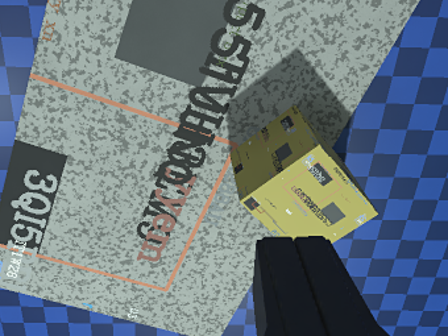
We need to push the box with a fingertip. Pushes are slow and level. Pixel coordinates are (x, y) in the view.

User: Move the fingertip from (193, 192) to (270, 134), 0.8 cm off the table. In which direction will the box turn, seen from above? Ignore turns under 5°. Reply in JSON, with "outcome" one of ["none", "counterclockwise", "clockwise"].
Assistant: {"outcome": "clockwise"}
